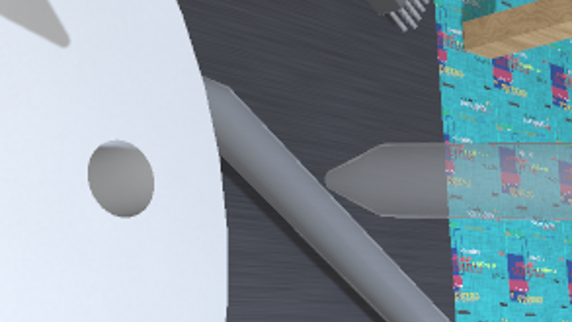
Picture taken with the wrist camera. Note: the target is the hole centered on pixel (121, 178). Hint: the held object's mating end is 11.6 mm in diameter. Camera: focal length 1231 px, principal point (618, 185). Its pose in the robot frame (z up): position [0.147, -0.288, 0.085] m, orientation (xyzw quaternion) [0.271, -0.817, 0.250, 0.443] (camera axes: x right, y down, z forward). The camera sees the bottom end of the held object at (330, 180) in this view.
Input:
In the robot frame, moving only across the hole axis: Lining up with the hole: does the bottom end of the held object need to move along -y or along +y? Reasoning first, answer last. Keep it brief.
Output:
Move toward the bottom of the picture ≈ -8.0 mm, along [-0.80, 0.60, 0.00]
Move to the far side ≈ -18.3 mm, along [-0.60, -0.80, 0.00]
y: -8.0 × 0.6 + -18.3 × -0.8 = 9.8 mm
Answer: +y
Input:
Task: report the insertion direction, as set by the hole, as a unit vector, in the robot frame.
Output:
[0.00, 0.00, -1.00]
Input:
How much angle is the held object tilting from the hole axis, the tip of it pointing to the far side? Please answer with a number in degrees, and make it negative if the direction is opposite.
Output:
-5
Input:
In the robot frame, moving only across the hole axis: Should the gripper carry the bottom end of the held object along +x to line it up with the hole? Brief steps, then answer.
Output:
Move toward the bottom of the picture ≈ -8.0 mm, along [-0.80, 0.60, 0.00]
Move to the far side ≈ -18.3 mm, along [-0.60, -0.80, 0.00]
x: -8.0 × -0.8 + -18.3 × -0.6 = 17.4 mm
Answer: Yes
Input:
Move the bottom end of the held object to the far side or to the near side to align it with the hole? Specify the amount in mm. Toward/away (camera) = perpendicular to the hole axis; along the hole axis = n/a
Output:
Near side, 18.3 mm
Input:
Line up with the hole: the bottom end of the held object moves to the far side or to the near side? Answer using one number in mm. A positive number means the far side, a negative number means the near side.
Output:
-18.3
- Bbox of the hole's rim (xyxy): [87, 140, 154, 217]
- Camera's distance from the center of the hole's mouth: 21.0 cm
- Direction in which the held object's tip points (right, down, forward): [-0.92, -0.01, 0.39]
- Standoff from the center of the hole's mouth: 25.3 mm
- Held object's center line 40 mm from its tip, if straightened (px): (535, 133)
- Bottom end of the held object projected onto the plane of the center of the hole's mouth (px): (220, 205)
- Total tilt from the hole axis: 12°
